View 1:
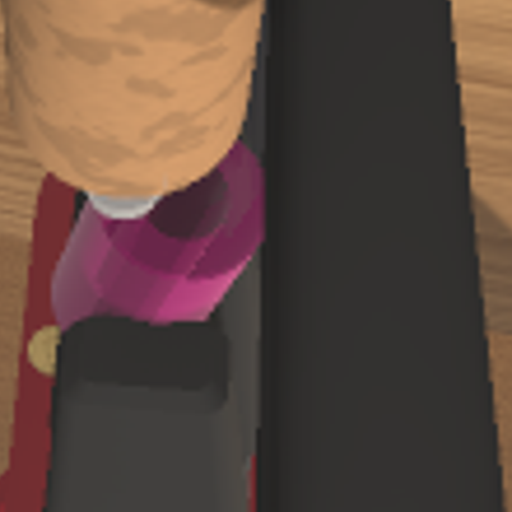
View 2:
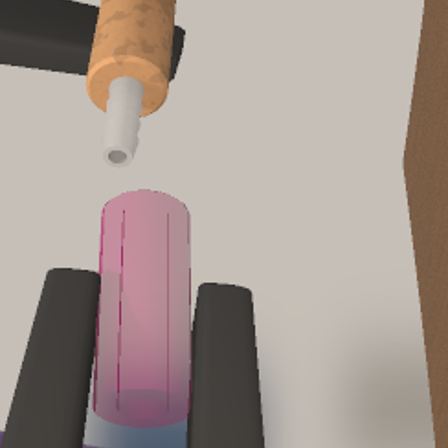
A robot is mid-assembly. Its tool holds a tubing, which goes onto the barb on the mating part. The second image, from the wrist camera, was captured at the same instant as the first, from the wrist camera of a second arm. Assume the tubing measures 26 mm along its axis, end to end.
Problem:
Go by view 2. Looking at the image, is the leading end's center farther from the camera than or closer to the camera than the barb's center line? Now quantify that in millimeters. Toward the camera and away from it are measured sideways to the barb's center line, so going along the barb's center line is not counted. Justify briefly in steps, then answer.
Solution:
View 2: leading end at (145, 214), barb at (117, 157)
View 1: leading end at (184, 197), barb at (123, 186)
Let g be the gap along the axis, d the offset away from view 2's camera, and s the offset to the right in view 2
s ≈ 4.5 mm
In view 2 it looks 6.7 mm out along the axis: 0.71 g + 0.71 d - 0.02 s = 6.7
In view 1 it looks 3.9 mm across the axis (right is positive): -1.0 d = 3.9
Solving: g = 13.5 mm, d = -3.9 mm
So: closer, 3.9 mm

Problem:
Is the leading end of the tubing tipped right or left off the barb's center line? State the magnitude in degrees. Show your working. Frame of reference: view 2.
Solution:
Leading end at (145, 214)
20 mm back along its center line: (143, 357)
If it were straight, that would be at (134, 346)
The difference has a component of 10.9 px right
At about 8.92 px/mm, that's 10.9 / 8.92 = 1.2 mm
Its rear end leans asin(1.2 / 20) = 3° that way, so its leading end points left
So: left, 3 degrees

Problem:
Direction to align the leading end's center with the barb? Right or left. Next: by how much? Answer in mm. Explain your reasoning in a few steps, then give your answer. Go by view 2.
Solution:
Leading end at (145, 214), barb at (117, 157)
Gap along the axis ≈ 13.5 mm
Pushed straight on, it lands at (152, 140)
Its miss has a component of 32.9 px right
Scale that way ≈ 7.32 px/mm
Offset = 32.9 / 7.32 = 4.5 mm
So: left, 4.5 mm

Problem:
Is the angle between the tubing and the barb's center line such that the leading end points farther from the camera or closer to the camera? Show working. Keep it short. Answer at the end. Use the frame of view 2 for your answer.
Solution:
If it were straight, the tubing would be seen about 48° from end-on
It's seen about 55° from end-on
Its rear end leans 55 - 48 = 7° farther from the camera, so its leading end points closer to the camera
So: closer
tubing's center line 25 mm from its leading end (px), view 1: (130, 291)
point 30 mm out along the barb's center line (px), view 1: (115, 335)
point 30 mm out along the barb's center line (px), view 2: (95, 335)
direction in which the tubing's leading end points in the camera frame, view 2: [-0.04, -0.69, 0.72]
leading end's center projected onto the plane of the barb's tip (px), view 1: (193, 118)

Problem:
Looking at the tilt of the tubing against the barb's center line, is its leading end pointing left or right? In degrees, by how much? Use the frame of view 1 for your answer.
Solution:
right, 7 degrees

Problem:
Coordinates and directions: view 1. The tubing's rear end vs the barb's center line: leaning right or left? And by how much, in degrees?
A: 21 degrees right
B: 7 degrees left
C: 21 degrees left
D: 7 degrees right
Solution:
B

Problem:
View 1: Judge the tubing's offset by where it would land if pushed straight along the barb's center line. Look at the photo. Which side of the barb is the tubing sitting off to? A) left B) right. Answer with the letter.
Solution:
B

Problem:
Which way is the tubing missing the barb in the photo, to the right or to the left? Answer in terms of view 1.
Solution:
It's missing it to the right.
